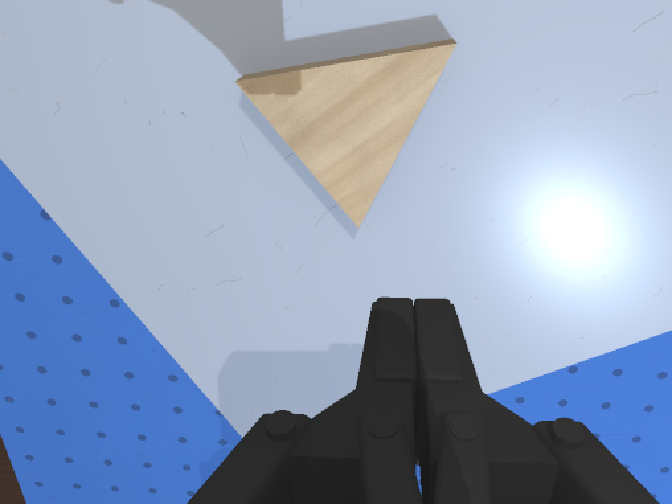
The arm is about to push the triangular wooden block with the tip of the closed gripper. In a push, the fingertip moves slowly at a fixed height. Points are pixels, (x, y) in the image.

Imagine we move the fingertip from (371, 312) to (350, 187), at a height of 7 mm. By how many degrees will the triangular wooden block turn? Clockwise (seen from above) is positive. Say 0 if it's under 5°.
0
